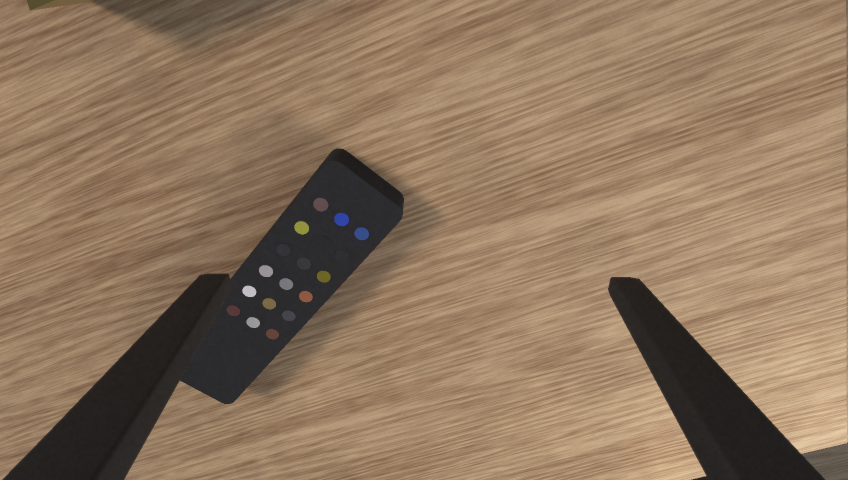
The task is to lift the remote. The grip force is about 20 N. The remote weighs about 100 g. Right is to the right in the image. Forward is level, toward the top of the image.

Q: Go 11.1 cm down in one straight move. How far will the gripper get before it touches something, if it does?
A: All the way
